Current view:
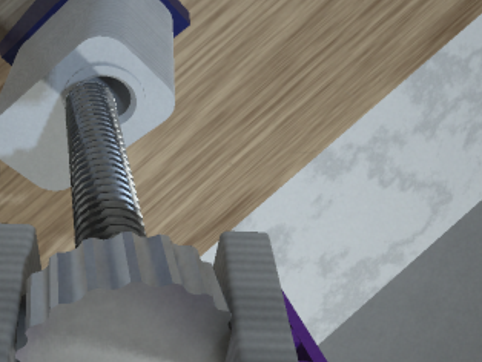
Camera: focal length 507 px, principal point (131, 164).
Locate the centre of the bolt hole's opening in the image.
(104, 101)
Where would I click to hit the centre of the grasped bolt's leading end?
(89, 102)
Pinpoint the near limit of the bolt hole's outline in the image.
(108, 79)
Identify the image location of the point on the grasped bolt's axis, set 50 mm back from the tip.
(105, 205)
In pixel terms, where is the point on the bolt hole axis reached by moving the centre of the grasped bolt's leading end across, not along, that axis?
(103, 111)
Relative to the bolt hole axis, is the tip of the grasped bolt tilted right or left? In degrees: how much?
left, 10°
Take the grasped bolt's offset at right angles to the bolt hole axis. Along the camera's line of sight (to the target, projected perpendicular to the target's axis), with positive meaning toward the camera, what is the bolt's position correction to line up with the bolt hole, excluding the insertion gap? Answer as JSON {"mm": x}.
{"mm": -2.5}
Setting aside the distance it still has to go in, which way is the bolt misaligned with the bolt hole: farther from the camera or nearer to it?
Nearer
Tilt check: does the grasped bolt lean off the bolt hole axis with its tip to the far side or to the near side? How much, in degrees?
far side, 8°
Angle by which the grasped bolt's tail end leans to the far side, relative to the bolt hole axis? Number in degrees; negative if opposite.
-8
